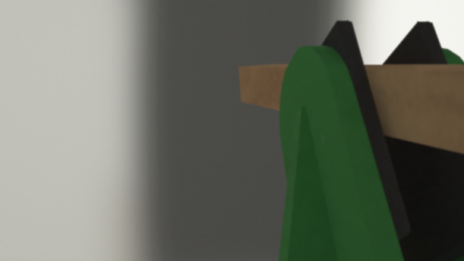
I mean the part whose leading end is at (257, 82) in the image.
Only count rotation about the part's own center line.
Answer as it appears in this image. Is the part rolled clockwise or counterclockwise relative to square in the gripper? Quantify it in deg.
counterclockwise, 5°
